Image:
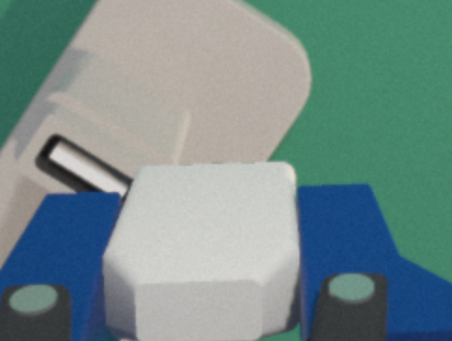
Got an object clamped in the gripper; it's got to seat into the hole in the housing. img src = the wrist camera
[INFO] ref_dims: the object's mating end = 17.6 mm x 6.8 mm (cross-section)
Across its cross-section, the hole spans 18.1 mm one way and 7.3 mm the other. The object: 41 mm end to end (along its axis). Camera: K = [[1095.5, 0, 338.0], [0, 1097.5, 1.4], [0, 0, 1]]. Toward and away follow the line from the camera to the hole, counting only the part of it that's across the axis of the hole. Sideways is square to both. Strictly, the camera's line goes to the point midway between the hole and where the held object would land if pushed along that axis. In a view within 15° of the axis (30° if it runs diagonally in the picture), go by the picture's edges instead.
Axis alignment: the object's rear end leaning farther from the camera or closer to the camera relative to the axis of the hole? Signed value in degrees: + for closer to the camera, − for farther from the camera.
0

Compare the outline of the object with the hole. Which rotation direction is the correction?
Clockwise

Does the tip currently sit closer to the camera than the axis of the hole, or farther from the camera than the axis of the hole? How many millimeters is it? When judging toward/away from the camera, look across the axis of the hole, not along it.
16.2 mm closer

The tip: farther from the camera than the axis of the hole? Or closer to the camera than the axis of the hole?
closer

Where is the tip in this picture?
(218, 185)

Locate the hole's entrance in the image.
(87, 175)

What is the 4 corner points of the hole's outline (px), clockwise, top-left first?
(53, 129), (144, 185), (121, 219), (30, 164)

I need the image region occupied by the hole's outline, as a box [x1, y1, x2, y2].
[30, 129, 144, 219]

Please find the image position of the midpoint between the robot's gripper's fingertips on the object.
(211, 244)

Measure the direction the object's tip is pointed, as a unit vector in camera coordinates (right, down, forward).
[-0.06, -0.16, 0.99]

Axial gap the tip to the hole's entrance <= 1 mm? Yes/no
no

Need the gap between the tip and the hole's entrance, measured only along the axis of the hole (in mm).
32.1

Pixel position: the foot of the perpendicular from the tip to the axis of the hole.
(49, 245)

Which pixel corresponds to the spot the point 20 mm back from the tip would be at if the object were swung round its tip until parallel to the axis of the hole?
(210, 237)
